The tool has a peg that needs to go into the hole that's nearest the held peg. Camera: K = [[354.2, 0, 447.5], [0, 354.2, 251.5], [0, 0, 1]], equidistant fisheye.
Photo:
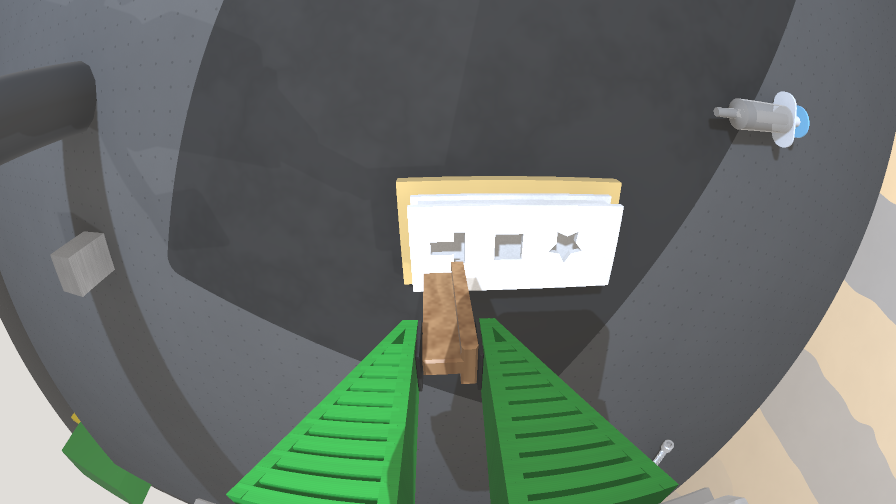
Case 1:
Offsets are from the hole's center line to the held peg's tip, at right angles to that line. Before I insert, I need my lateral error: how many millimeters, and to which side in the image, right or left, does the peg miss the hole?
2 mm, left
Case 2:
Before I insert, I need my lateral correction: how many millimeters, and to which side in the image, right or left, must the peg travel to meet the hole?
2 mm, right
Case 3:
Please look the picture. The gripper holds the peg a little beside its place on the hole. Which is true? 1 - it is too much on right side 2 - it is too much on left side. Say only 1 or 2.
2
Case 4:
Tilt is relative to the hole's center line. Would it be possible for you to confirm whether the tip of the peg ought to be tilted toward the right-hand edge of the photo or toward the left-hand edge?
It ought to be tilted toward the right-hand edge.
